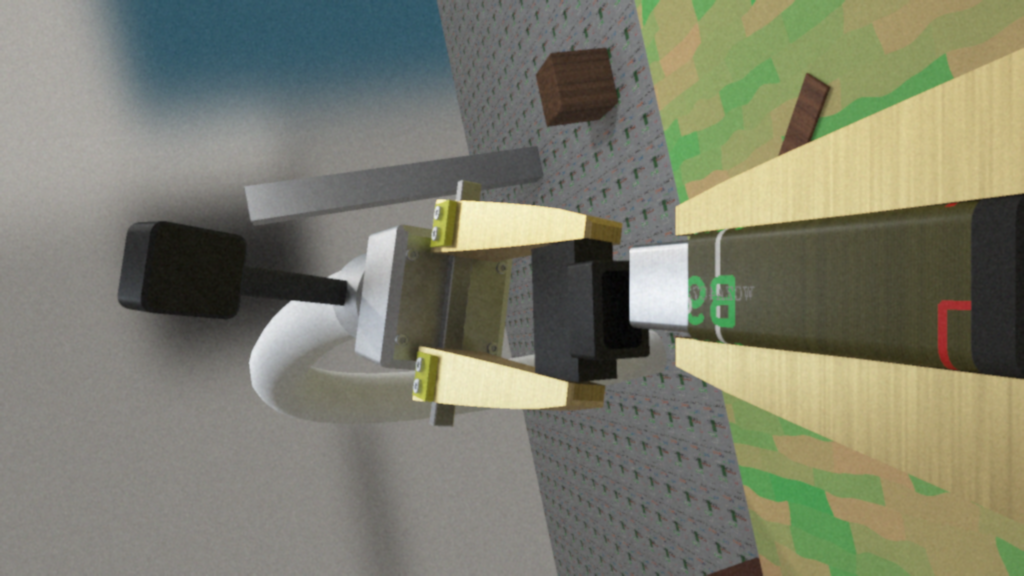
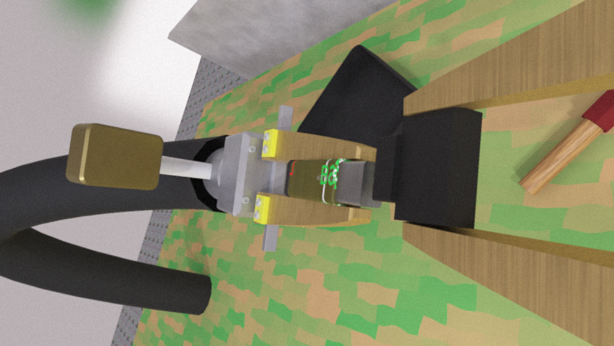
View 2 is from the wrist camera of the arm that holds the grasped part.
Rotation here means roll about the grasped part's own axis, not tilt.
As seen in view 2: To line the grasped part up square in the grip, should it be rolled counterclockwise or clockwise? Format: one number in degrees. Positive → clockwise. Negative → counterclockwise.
-7.8

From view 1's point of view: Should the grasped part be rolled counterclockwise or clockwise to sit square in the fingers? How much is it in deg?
7.8 degrees clockwise

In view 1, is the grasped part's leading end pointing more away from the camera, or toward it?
Toward

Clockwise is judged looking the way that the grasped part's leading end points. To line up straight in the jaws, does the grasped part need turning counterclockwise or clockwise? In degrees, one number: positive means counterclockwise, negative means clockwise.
+7.8
